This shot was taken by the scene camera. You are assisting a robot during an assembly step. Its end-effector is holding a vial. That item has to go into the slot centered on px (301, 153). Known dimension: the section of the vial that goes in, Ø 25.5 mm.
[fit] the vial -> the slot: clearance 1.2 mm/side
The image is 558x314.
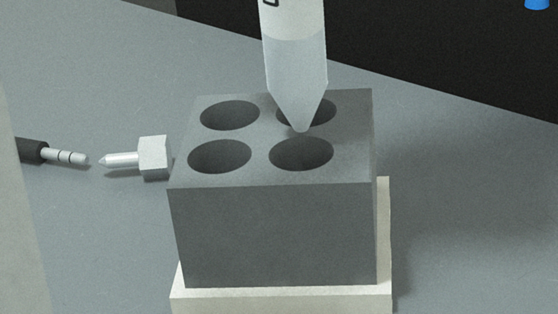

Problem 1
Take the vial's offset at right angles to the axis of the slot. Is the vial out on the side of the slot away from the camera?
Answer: Yes

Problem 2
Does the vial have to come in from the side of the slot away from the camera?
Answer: Yes

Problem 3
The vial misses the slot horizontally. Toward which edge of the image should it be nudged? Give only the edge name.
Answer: left

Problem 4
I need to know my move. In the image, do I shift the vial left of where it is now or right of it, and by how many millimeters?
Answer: Left of it, 1.1 mm

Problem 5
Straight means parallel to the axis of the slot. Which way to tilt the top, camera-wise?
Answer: Away from the camera.

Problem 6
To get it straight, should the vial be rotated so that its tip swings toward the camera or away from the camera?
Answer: Toward the camera

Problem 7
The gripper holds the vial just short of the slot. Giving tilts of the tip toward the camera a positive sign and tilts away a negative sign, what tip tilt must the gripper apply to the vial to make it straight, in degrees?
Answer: +4.9°
